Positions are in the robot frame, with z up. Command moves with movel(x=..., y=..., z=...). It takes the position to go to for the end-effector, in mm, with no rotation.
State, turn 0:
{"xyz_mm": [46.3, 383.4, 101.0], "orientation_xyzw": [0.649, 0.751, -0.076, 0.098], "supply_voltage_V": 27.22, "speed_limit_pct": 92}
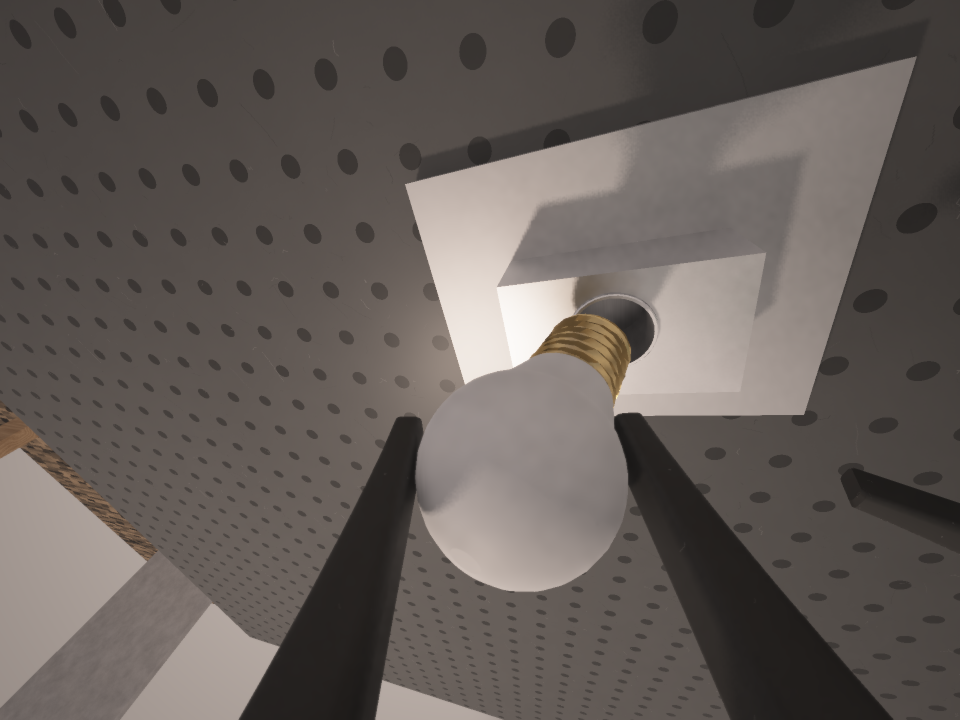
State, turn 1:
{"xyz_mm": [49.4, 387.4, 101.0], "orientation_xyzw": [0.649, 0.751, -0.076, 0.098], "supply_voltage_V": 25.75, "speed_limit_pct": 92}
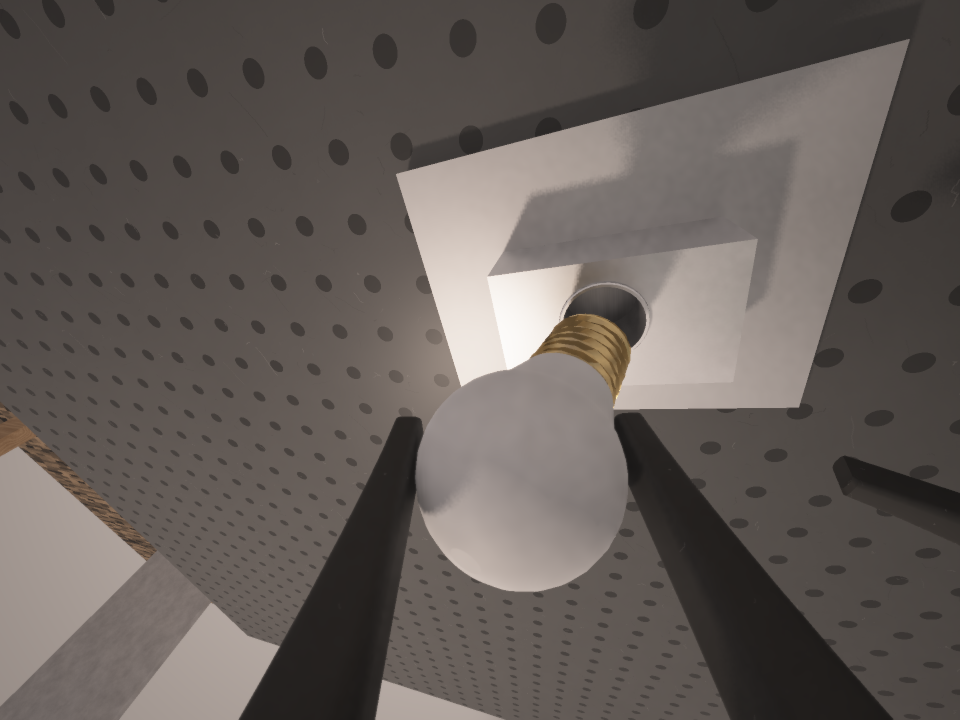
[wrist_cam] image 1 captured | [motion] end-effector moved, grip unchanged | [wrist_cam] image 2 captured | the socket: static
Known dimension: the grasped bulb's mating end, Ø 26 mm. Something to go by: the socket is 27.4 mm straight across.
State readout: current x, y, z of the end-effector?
[49.4, 387.4, 101.0]
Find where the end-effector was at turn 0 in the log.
[46.3, 383.4, 101.0]
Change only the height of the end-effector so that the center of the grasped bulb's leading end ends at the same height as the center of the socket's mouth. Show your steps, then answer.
Now at [49.4, 387.4, 101.0]
Move by [0.0, 0.0, -15.7]
x: 49.4 + 0.0 = 49.4
y: 387.4 + 0.0 = 387.4
z: 101.0 - 15.7 = 85.3
Answer: movel(x=49.4, y=387.4, z=85.3)
